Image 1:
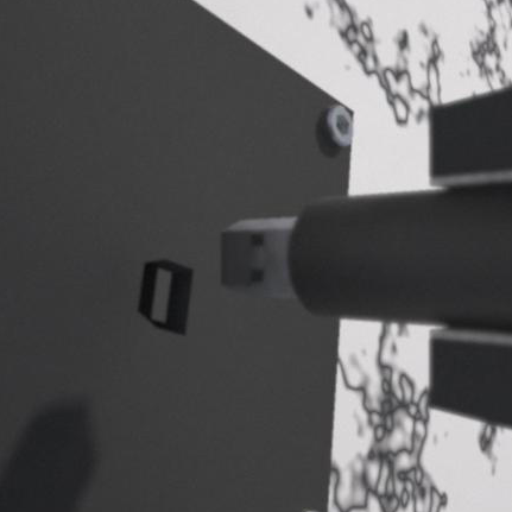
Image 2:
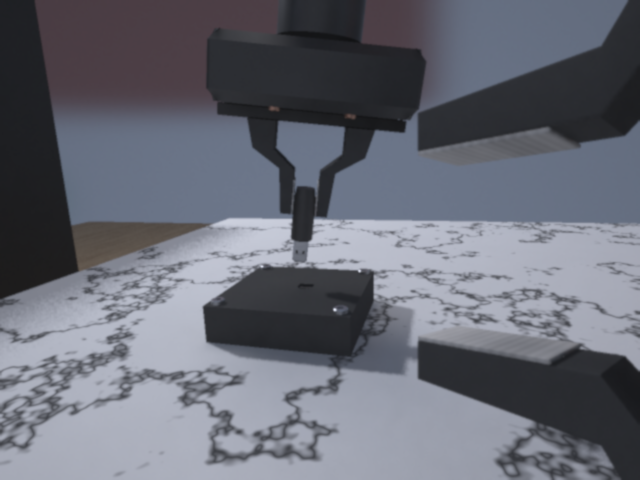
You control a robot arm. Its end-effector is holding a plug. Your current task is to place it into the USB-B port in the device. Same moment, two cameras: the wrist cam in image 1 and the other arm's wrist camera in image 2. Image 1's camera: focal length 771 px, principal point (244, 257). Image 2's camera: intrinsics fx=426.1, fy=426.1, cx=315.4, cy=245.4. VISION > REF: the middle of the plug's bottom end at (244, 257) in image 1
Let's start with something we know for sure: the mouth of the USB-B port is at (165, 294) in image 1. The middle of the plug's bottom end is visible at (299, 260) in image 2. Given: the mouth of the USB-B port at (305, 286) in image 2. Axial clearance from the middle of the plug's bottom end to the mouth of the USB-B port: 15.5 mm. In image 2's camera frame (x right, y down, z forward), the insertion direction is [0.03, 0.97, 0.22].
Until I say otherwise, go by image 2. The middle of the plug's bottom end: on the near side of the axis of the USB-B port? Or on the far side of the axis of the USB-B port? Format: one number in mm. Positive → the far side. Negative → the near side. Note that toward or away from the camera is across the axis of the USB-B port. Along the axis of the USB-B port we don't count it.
-1.9

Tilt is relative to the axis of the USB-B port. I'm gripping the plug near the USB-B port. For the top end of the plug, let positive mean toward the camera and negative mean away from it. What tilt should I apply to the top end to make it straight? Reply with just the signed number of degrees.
-4

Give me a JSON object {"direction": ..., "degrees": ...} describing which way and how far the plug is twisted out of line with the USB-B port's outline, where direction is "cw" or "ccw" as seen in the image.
{"direction": "ccw", "degrees": 16}

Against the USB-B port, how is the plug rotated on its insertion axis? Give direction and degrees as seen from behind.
Anticlockwise 16°
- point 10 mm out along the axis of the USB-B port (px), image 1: (223, 286)
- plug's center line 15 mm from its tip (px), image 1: (354, 257)
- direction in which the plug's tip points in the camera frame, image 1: [-0.69, 0.00, 0.73]
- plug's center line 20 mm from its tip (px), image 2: (302, 224)
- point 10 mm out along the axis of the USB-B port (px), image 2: (304, 268)
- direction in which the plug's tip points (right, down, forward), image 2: [-0.09, 0.95, 0.29]
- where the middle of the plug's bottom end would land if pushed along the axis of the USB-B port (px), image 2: (300, 287)
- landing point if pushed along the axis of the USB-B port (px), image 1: (151, 273)

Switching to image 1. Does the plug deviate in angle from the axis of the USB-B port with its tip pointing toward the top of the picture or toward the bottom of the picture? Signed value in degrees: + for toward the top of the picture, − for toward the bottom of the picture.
7
